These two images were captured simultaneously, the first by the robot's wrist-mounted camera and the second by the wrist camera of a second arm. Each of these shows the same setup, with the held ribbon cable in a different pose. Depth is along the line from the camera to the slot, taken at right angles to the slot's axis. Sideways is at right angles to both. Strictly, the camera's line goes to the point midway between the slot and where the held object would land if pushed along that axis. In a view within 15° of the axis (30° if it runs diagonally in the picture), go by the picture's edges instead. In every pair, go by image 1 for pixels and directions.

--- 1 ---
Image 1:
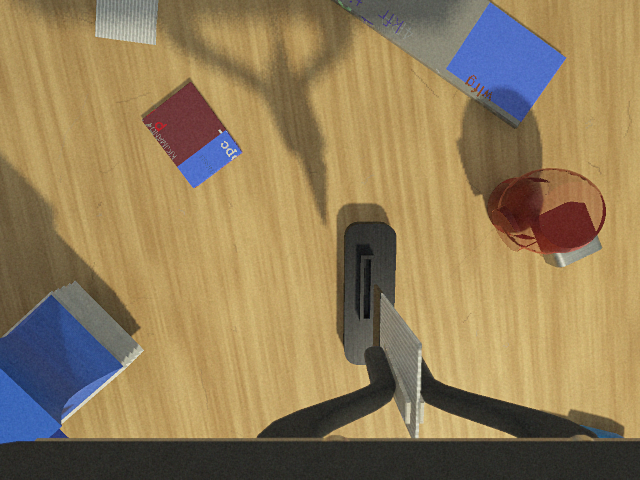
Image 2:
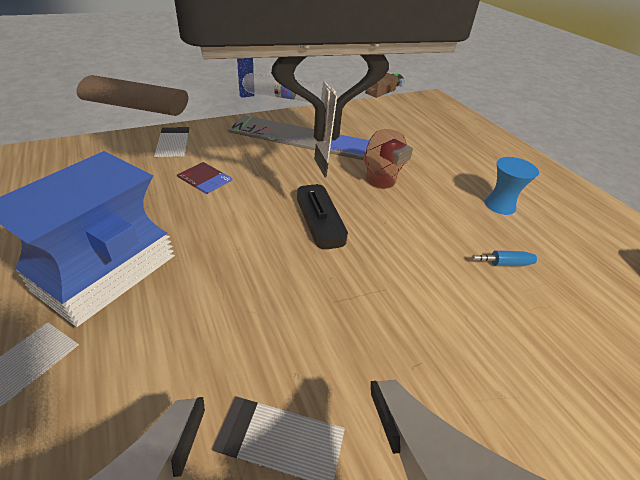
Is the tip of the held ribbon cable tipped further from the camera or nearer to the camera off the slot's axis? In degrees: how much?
0°

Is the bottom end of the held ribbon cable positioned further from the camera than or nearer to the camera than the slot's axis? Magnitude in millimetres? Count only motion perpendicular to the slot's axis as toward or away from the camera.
Further, 1.6 mm

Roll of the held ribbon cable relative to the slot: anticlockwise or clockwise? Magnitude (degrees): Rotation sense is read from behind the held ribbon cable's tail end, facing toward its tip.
0°

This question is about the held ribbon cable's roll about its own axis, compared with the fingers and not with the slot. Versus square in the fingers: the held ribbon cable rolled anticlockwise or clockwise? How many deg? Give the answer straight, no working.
0°

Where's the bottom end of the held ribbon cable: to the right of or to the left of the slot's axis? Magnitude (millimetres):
Left, 1.3 mm
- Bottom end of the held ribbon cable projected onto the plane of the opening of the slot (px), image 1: (365, 294)

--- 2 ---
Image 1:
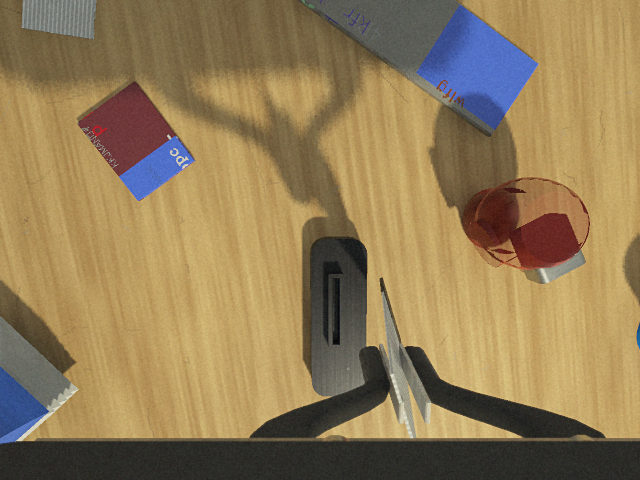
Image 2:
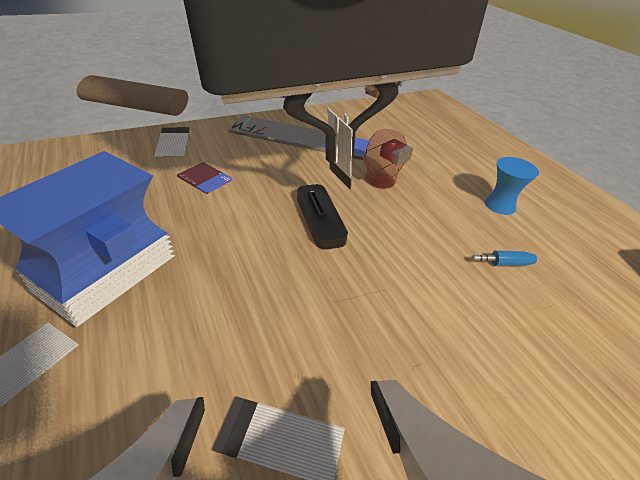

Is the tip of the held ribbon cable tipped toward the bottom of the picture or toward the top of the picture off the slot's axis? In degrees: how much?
Up, 11°

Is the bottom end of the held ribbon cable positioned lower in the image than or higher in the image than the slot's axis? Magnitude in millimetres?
Higher, 4.3 mm

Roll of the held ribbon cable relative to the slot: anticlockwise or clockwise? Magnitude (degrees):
Anticlockwise, 18°

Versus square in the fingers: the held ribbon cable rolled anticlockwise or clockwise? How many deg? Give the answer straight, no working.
Anticlockwise, 18°

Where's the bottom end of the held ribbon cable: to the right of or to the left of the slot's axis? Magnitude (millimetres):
Right, 15.7 mm
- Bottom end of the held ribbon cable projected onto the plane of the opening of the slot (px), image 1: (381, 298)

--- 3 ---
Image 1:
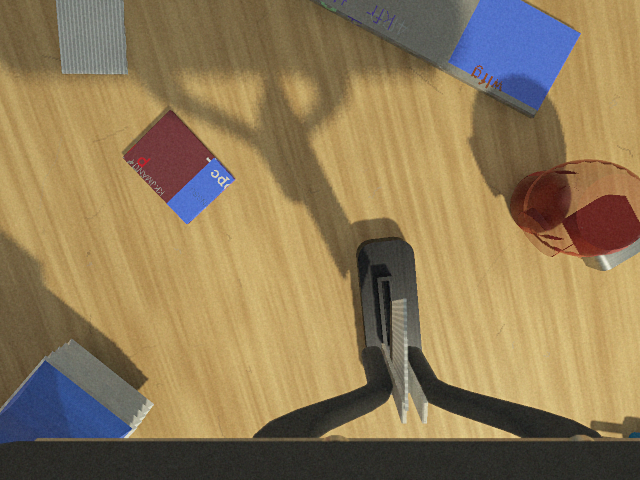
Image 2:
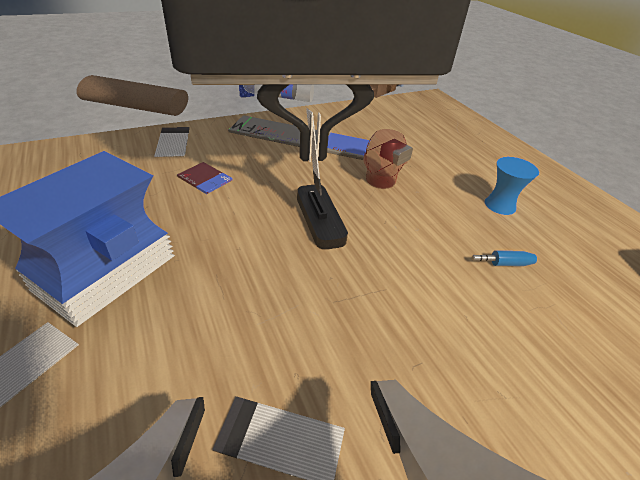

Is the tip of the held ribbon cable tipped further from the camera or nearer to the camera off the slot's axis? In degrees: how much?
Further, 20°

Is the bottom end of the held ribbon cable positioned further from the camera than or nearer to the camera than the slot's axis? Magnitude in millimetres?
Further, 2.8 mm

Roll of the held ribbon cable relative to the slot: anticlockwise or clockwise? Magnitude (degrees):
Clockwise, 7°

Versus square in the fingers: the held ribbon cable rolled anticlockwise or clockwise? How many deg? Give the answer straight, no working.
Clockwise, 1°

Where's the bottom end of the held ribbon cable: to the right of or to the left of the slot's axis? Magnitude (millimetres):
Left, 2.3 mm
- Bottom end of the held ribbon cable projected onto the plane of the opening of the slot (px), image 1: (385, 323)

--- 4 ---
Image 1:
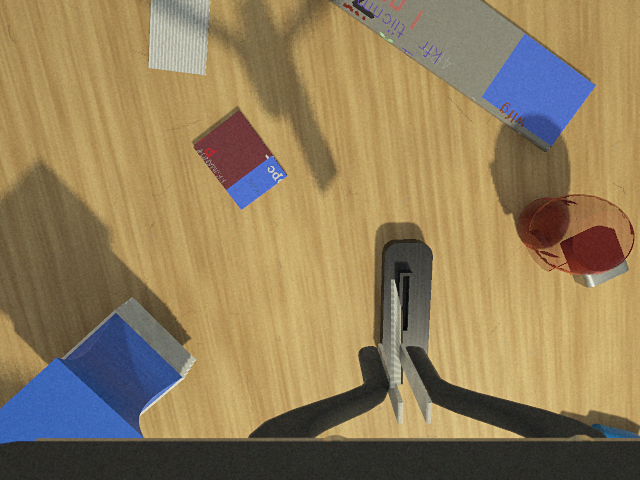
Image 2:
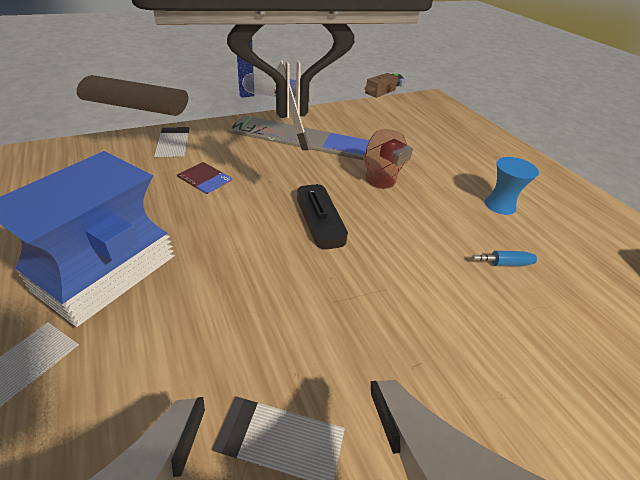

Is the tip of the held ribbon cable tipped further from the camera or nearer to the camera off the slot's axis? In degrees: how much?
Further, 33°

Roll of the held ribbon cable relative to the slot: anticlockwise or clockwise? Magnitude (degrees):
0°

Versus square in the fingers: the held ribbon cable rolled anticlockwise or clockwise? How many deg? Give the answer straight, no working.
Clockwise, 4°

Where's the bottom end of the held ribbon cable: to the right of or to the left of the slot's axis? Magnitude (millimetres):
Left, 8.3 mm
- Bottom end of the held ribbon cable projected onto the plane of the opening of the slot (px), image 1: (382, 304)

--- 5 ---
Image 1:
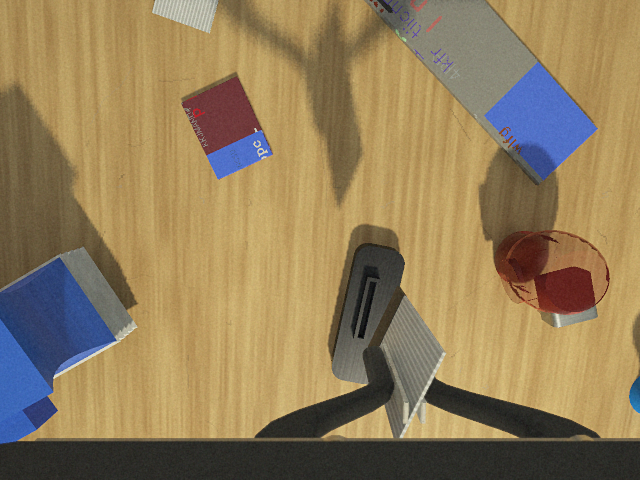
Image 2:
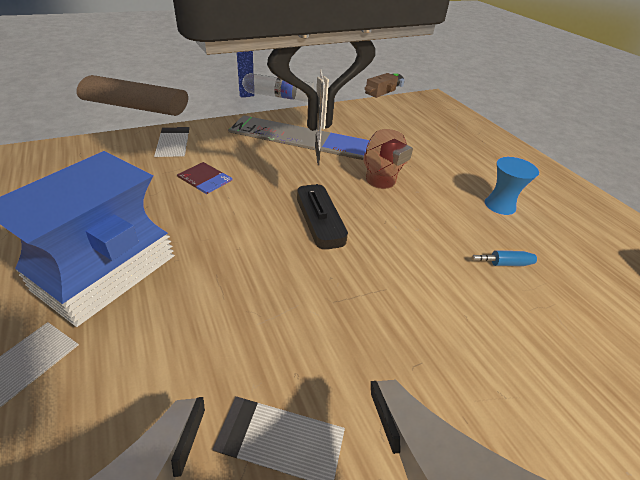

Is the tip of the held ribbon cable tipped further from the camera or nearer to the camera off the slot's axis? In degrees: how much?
0°

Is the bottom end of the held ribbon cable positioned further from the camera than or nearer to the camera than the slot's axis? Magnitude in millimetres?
Nearer, 6.7 mm

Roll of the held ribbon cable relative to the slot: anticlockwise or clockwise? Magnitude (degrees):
Clockwise, 12°

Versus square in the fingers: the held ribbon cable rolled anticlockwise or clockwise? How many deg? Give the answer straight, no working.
Clockwise, 23°

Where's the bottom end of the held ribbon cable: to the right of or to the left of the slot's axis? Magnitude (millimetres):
Right, 4.6 mm
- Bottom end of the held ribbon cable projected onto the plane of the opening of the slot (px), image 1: (372, 291)

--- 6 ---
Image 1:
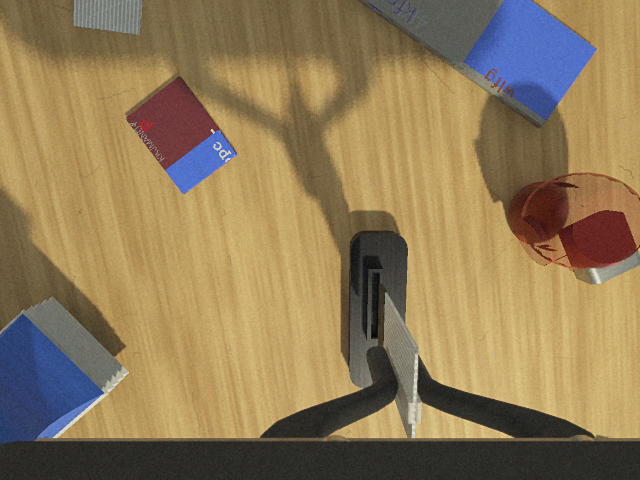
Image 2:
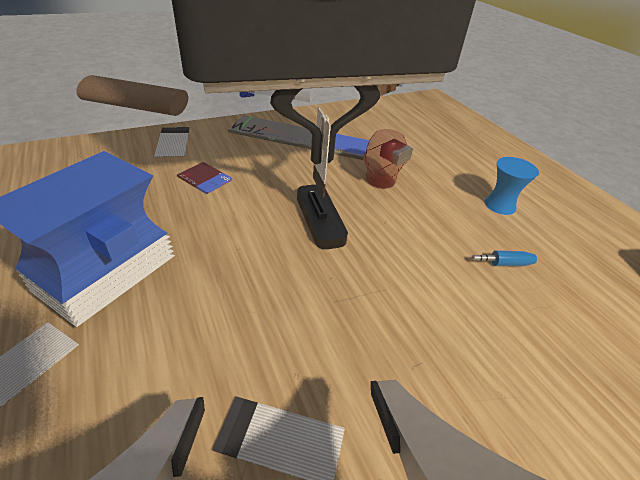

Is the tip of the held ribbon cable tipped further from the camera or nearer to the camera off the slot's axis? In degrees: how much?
0°

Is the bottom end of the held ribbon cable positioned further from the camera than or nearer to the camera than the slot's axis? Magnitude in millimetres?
0.0 mm

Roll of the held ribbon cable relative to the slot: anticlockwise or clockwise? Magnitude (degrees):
0°

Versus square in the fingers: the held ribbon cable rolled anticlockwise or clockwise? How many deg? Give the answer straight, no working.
0°

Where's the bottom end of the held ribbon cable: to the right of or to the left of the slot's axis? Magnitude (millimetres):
0.0 mm
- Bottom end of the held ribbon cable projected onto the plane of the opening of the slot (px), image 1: (375, 306)
